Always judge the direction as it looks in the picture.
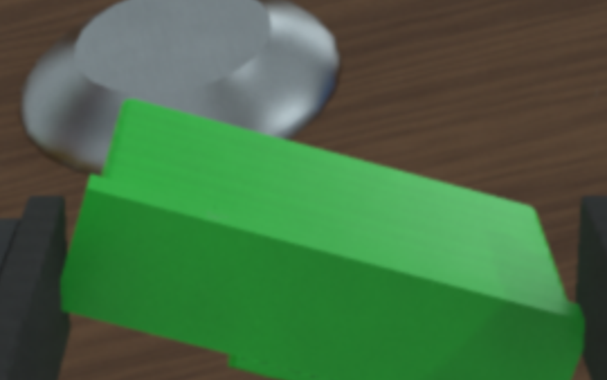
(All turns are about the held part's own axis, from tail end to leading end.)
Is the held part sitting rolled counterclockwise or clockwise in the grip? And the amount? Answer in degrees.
16.4° clockwise
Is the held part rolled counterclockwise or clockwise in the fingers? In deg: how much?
16.4° clockwise
